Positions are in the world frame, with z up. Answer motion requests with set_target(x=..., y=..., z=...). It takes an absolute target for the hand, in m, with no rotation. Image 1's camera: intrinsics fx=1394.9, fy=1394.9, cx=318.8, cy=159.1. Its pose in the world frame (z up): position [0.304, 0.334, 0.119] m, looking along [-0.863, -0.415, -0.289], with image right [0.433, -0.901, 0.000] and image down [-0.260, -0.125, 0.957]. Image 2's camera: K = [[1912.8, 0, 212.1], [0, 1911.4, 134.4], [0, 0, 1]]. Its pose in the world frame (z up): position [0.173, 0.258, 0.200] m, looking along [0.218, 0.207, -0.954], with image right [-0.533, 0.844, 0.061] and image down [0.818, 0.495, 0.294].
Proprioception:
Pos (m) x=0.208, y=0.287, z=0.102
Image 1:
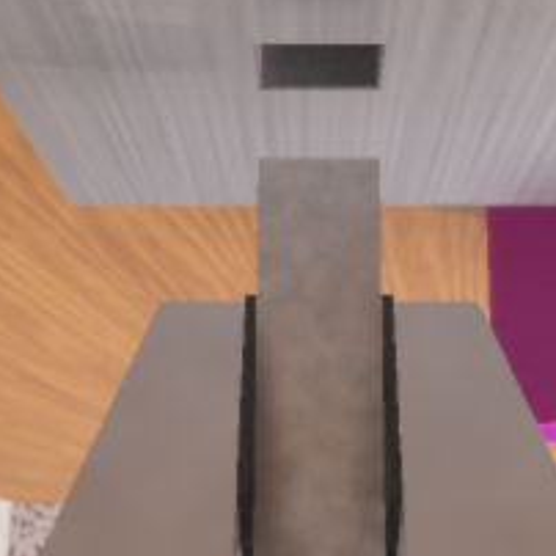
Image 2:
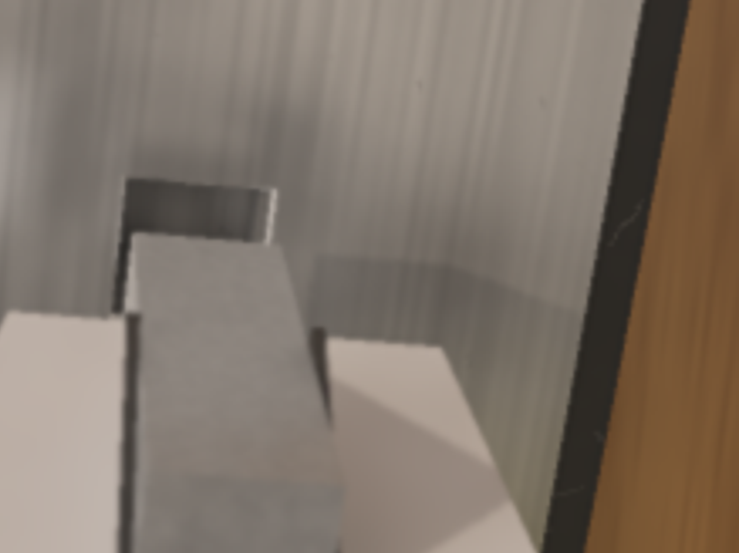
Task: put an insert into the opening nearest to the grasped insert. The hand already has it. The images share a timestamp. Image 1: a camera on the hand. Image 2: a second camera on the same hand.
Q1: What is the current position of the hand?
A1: x=0.208, y=0.287, z=0.102

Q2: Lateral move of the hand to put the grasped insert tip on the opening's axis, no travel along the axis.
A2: set_target(x=0.208, y=0.287, z=0.102)

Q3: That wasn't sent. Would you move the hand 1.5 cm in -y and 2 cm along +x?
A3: set_target(x=0.228, y=0.272, z=0.102)
